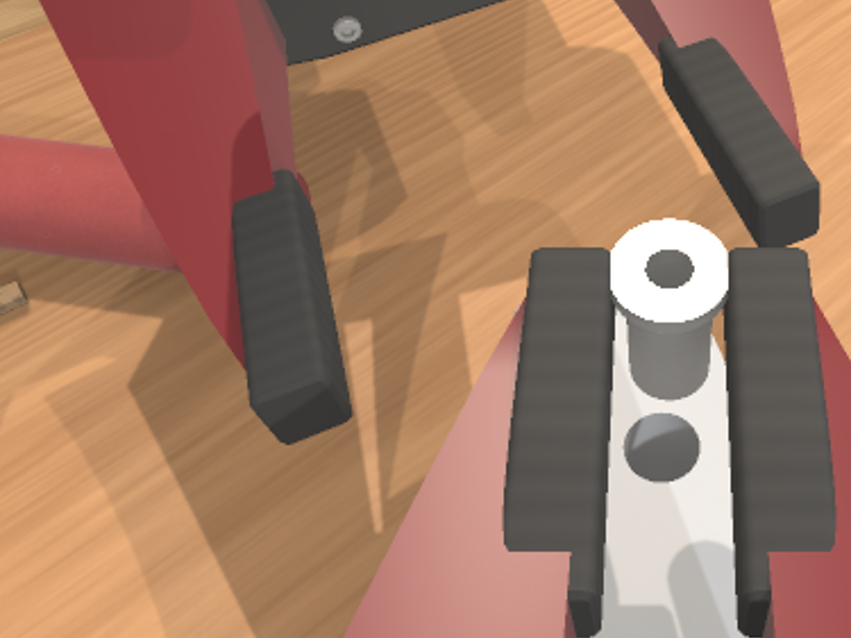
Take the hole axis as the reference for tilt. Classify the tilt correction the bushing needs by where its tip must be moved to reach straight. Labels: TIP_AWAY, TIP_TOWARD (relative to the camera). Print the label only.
TIP_TOWARD

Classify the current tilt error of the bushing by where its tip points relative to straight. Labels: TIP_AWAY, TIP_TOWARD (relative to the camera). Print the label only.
TIP_AWAY

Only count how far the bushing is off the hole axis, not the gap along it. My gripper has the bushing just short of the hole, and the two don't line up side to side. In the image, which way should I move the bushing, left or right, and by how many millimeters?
Left, 1 mm

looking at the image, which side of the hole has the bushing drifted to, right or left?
right

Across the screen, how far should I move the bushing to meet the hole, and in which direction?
1 mm to the left

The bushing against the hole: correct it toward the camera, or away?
away

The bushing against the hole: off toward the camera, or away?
toward the camera

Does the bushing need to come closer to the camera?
No.
